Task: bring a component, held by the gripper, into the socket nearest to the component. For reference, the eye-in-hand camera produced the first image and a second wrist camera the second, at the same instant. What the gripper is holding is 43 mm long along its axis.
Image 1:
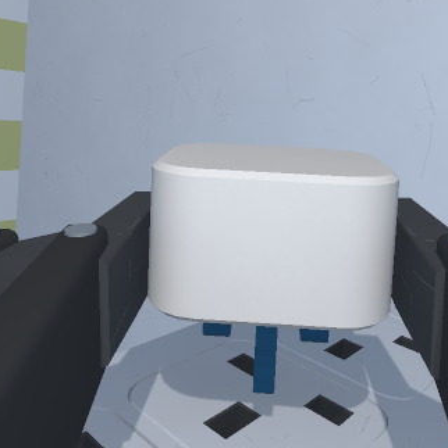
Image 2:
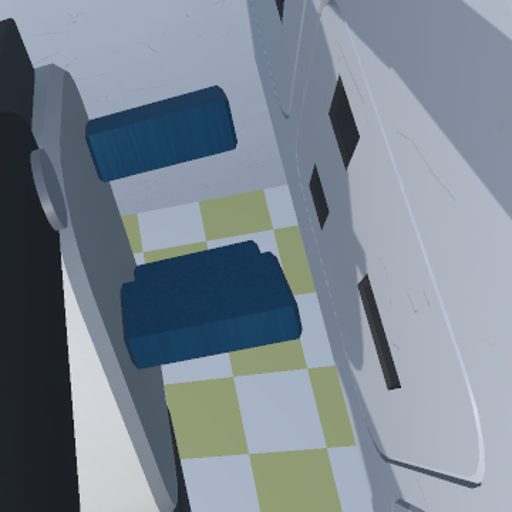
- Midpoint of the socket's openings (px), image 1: (257, 403)
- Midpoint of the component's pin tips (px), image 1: (264, 359)
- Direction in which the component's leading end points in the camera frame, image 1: [-0.05, 1.00, 0.07]
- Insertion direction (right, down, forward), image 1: [-0.10, 1.00, 0.02]
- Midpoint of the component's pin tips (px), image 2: (268, 244)
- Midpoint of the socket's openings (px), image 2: (354, 254)
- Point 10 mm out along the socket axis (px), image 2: (250, 269)
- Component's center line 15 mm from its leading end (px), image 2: (129, 275)
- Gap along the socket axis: 8 mm
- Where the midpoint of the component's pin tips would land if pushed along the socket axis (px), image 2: (345, 233)
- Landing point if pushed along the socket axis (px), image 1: (260, 395)
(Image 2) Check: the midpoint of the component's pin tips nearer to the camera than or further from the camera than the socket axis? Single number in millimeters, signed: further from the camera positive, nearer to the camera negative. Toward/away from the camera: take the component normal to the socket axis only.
2
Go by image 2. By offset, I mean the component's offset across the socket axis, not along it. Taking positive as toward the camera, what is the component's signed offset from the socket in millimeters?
-2 mm
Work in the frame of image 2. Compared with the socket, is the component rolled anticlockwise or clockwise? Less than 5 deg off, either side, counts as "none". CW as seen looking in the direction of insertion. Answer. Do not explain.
Anticlockwise
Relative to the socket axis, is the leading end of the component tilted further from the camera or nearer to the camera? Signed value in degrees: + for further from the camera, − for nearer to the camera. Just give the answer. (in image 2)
1
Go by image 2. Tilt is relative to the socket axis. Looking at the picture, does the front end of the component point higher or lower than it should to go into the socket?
higher
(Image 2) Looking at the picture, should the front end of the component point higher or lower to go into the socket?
lower
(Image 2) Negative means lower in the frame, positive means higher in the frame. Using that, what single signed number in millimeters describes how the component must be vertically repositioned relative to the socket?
-2 mm
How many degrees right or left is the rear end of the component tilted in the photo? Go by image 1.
2° left.
